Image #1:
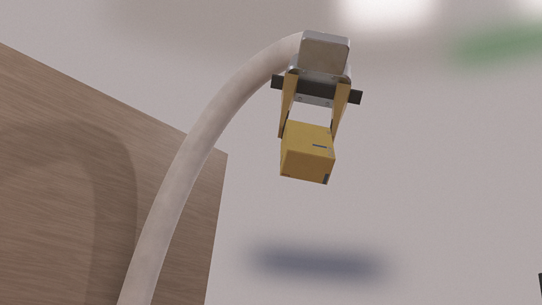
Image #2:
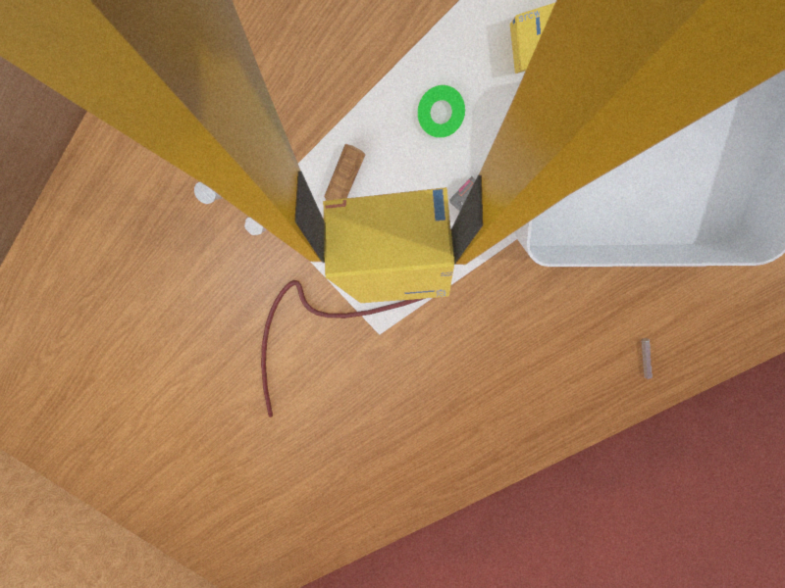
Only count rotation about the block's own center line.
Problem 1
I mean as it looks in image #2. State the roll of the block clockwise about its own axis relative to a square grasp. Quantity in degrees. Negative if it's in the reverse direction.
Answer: -4
